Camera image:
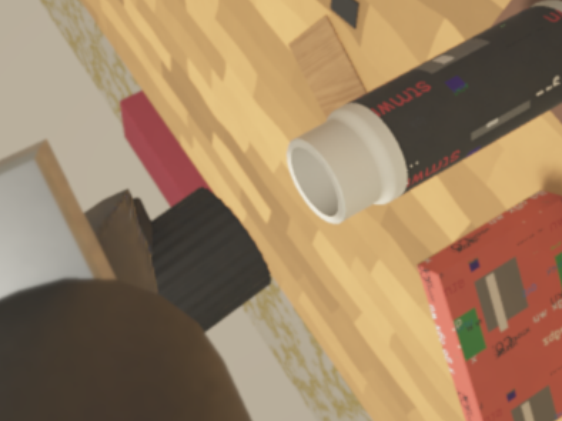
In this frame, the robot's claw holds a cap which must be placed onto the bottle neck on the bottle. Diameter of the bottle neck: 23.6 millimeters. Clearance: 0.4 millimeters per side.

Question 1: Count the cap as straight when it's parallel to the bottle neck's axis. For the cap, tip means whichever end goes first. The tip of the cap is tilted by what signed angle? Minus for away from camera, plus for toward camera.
+2°
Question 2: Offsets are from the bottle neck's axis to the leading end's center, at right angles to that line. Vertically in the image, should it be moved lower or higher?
Higher
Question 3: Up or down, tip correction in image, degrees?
Down 7°
